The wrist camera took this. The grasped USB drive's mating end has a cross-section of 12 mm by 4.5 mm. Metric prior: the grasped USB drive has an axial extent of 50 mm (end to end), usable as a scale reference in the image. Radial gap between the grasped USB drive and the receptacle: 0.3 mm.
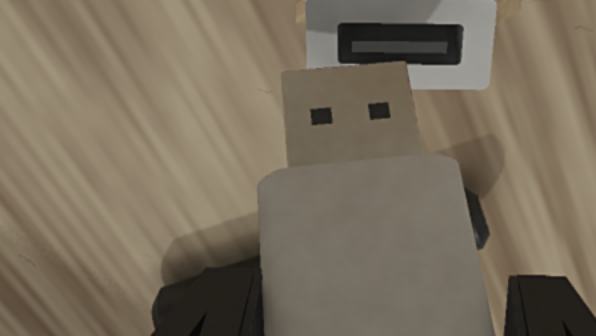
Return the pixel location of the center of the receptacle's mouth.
(400, 44)
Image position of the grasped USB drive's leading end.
(343, 78)
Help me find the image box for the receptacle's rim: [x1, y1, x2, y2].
[337, 22, 464, 65]
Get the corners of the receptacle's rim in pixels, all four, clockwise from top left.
(337, 22), (464, 24), (461, 65), (337, 64)
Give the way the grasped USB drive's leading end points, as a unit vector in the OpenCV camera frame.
[-0.15, -0.73, 0.67]
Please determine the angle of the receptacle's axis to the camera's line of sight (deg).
35°
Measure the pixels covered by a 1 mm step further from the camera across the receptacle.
8.2
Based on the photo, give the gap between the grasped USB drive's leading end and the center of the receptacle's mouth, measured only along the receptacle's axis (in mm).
4.2 mm
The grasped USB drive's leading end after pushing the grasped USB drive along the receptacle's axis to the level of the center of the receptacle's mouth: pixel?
(345, 53)
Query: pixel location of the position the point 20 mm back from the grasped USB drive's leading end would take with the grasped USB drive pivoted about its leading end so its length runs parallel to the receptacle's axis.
(335, 232)
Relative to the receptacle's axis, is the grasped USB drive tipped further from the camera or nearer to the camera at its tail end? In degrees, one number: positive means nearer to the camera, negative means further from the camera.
-16
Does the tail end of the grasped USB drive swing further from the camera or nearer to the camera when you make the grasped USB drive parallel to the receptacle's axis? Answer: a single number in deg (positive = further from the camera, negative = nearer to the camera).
-16
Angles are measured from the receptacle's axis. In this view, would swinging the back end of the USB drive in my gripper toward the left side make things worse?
No
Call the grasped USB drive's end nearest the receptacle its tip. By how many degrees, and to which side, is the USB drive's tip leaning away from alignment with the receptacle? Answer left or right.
8 degrees, left
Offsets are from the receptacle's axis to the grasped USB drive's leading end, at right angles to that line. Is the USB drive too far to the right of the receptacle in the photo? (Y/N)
N
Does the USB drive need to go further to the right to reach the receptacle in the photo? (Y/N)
Y
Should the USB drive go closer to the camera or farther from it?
Closer
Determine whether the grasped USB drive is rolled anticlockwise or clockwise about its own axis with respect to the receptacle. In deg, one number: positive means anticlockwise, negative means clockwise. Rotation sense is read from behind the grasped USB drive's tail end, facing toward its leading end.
0
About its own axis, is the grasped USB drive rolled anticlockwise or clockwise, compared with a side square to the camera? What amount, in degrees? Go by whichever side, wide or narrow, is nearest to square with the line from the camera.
Clockwise, 5°
